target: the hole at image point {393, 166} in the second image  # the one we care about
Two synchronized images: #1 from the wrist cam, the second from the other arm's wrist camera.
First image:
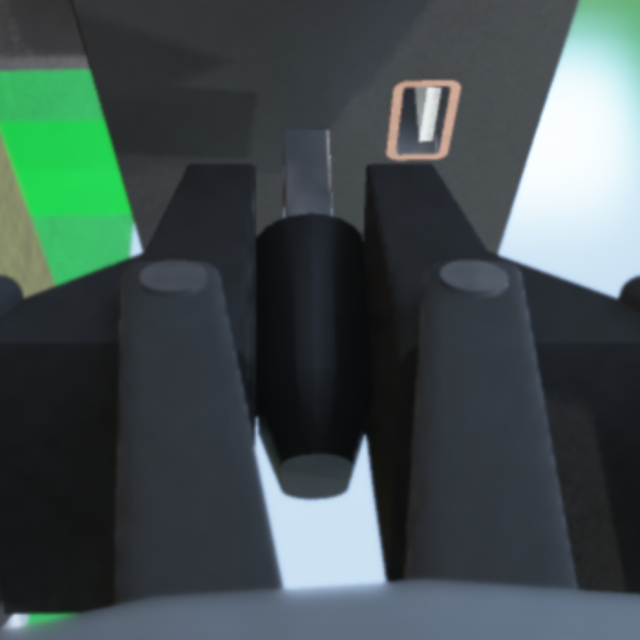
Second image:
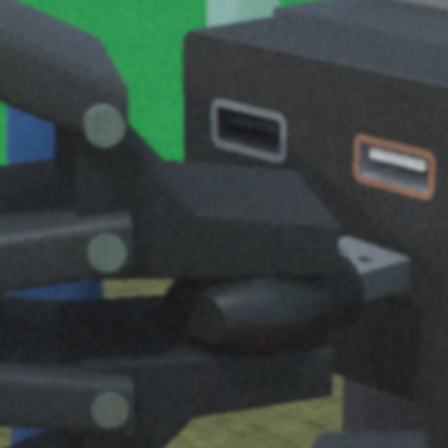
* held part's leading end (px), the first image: (304,163)
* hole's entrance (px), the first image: (421,121)
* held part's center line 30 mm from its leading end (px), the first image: (314,436)
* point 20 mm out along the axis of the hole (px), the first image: (436,293)
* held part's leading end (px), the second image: (377,262)
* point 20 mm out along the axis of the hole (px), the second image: (296,194)
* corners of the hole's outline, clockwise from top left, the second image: (359,141), (429,158), (428,193), (358,175)
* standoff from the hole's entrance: 0.42 cm
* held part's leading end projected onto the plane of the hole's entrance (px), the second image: (396,255)
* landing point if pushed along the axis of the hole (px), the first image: (303,130)

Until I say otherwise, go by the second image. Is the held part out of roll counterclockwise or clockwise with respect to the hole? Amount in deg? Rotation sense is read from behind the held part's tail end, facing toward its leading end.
clockwise, 2°

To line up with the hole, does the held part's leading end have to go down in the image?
no

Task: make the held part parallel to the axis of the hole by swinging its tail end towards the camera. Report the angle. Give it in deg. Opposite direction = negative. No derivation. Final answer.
3

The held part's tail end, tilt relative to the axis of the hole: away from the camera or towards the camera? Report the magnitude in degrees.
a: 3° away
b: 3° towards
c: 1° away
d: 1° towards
a

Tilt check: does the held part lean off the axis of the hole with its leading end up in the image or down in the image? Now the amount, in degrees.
down, 2°

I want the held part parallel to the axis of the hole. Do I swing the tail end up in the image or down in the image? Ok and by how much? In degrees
down, 2°

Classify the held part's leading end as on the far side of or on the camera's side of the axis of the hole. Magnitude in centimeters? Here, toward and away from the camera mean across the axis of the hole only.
far side, 0.42 cm

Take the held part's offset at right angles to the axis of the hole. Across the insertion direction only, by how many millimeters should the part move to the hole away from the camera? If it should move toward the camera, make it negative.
-4.2 mm

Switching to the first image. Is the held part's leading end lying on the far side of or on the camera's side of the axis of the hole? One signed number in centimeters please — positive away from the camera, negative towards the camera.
0.03
